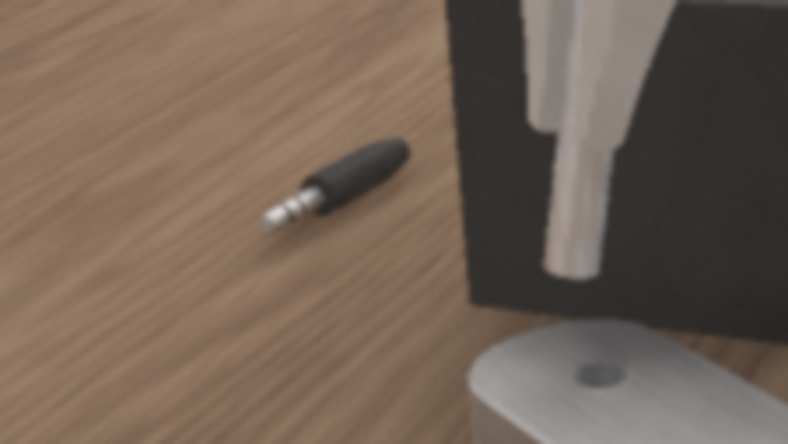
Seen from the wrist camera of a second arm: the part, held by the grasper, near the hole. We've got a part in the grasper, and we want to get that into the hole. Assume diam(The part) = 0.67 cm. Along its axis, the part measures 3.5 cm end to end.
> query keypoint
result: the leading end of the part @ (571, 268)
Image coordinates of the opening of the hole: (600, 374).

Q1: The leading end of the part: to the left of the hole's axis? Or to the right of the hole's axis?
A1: left
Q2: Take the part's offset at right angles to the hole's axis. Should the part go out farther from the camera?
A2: No
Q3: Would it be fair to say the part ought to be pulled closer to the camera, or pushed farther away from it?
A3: pulled
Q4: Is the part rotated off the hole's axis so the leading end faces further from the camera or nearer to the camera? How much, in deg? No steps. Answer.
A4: nearer, 5.1°
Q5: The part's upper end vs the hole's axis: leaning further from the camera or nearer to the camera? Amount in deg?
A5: further, 5.1°
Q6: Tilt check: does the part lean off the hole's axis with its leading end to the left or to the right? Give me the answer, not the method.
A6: left
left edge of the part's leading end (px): (544, 265)
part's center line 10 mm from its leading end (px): (580, 190)
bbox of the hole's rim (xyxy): [572, 362, 628, 388]
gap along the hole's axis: 12.2 mm
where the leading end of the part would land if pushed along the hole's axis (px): (575, 356)
